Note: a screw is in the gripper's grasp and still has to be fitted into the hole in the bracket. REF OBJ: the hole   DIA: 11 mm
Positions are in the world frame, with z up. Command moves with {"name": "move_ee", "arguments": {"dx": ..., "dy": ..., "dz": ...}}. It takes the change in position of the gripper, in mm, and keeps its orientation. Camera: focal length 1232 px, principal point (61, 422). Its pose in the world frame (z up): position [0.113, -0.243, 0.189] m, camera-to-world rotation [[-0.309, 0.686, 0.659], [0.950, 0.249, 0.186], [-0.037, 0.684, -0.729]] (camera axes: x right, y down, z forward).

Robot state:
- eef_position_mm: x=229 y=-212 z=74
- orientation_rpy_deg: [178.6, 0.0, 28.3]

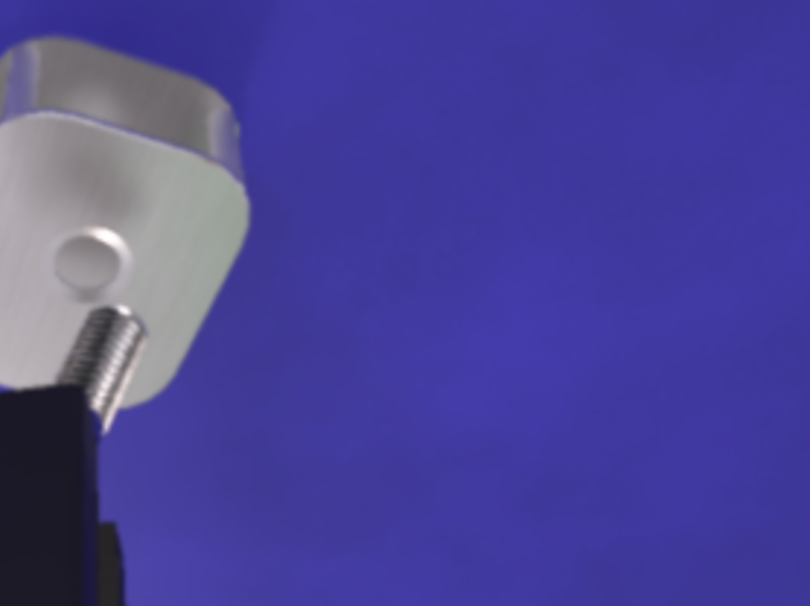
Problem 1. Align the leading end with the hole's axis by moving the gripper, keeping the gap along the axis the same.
{"name": "move_ee", "arguments": {"dx": 3, "dy": -4, "dz": 0}}
